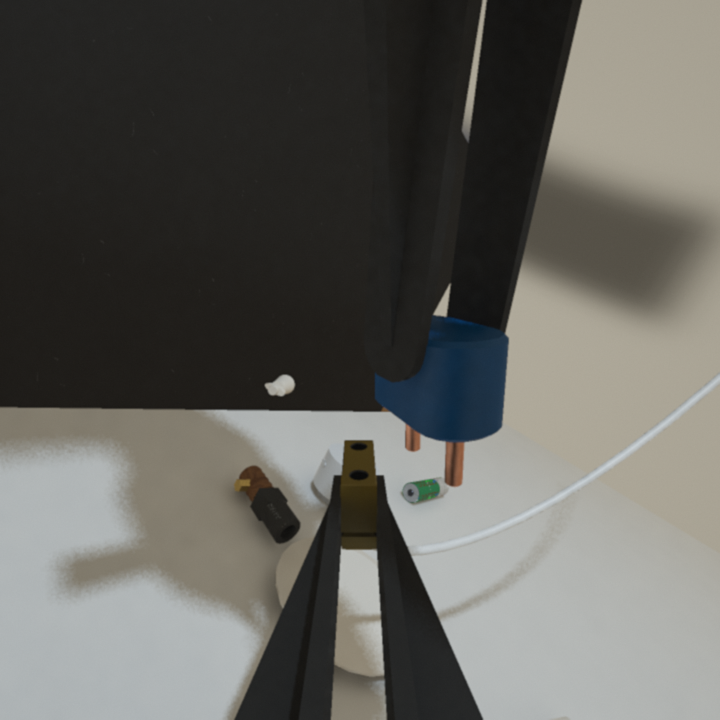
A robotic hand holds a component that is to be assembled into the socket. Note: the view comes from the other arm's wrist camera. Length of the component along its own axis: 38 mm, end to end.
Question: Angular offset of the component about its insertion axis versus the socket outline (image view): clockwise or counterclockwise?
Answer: counterclockwise
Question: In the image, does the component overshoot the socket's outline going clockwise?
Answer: No.
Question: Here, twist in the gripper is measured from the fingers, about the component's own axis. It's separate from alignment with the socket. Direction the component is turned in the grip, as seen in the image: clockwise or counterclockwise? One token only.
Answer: clockwise
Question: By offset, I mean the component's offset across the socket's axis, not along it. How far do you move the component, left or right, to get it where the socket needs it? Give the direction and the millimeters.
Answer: 21 mm left
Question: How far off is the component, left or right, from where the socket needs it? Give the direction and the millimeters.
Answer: 21 mm right
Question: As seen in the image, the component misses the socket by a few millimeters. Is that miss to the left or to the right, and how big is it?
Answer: To the right, 21 mm
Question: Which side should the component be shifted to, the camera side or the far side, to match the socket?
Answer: The far side, 23 mm.
